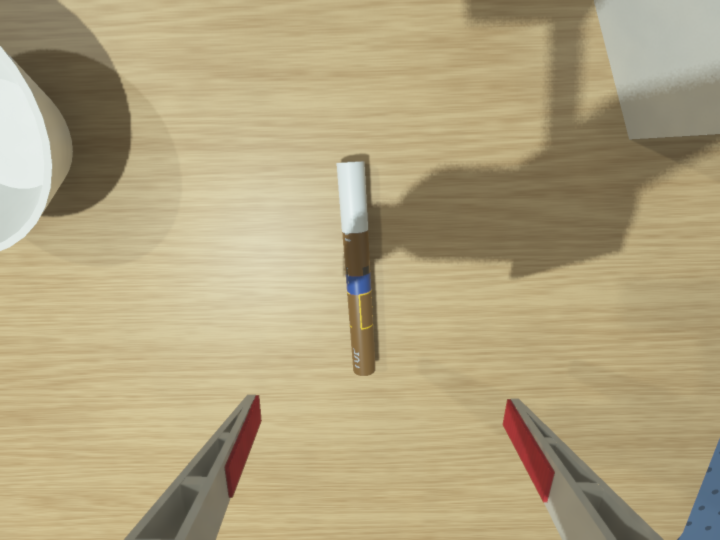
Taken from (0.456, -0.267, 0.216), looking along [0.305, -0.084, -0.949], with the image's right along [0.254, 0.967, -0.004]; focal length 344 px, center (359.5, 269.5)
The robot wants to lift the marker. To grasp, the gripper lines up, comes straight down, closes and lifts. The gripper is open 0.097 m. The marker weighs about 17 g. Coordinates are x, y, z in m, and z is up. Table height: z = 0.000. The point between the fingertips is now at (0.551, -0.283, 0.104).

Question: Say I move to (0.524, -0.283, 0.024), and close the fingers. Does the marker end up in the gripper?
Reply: No
